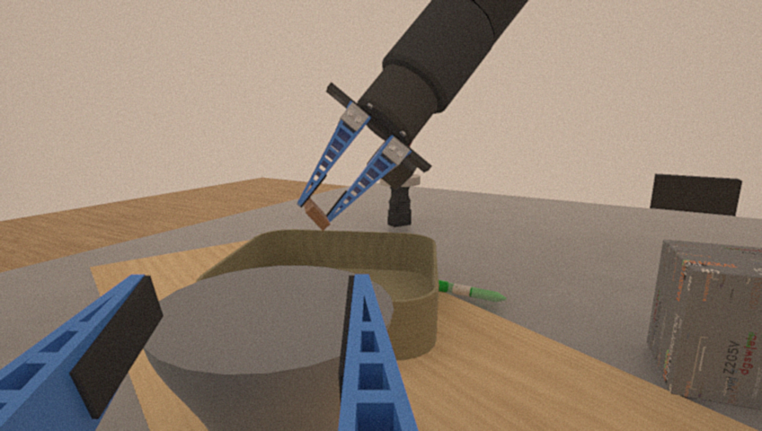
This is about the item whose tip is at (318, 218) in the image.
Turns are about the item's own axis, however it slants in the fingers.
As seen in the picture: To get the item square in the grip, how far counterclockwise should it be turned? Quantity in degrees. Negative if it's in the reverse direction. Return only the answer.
9

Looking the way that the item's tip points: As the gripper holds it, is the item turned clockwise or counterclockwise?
Counterclockwise
